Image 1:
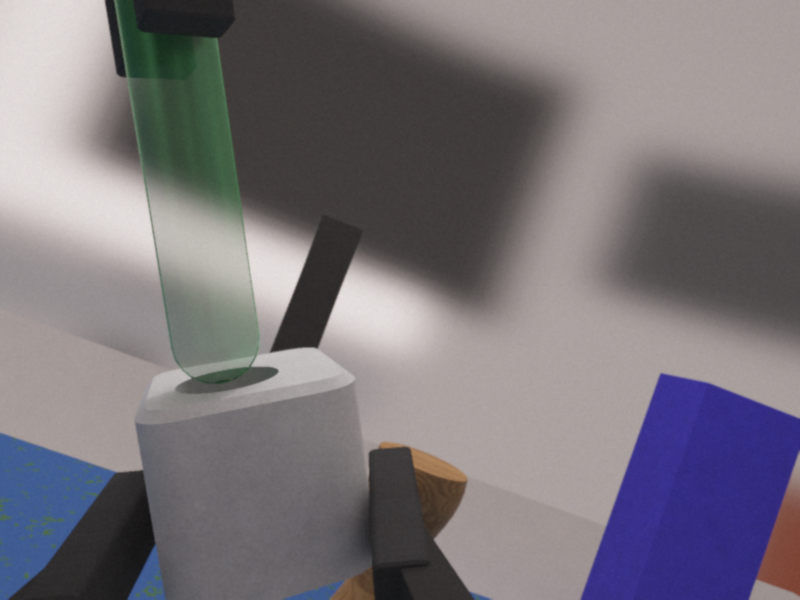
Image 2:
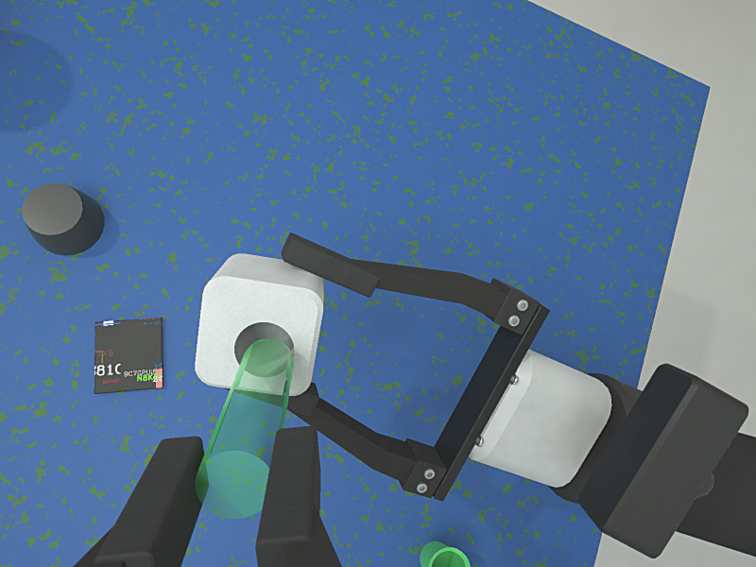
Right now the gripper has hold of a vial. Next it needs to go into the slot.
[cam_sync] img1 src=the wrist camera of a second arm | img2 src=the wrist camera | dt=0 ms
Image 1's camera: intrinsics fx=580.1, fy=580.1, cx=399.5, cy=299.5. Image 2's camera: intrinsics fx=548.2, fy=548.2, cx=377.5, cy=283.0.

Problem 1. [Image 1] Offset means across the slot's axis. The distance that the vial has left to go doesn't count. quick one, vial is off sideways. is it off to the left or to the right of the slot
to the left
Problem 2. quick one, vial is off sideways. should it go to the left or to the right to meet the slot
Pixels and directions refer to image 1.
to the right
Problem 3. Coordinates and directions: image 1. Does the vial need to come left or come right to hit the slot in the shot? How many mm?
Right, 1 mm
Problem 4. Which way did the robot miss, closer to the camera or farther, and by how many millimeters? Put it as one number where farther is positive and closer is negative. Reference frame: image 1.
-3 mm
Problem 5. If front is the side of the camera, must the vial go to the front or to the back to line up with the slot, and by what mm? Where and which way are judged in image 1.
To the back, 3 mm.
